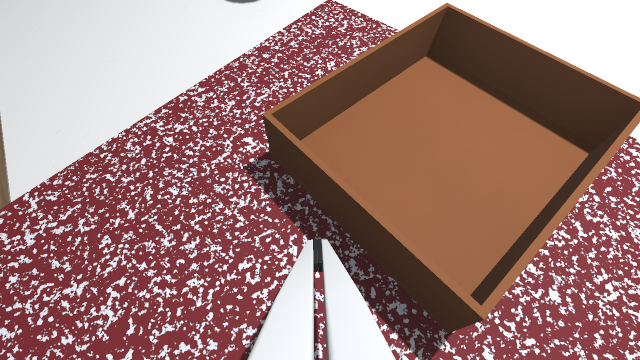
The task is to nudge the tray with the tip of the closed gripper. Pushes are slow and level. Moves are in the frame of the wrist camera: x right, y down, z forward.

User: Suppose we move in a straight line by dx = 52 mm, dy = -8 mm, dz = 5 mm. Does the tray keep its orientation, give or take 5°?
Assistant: No.

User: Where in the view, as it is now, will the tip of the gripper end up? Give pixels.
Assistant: [407, 228]
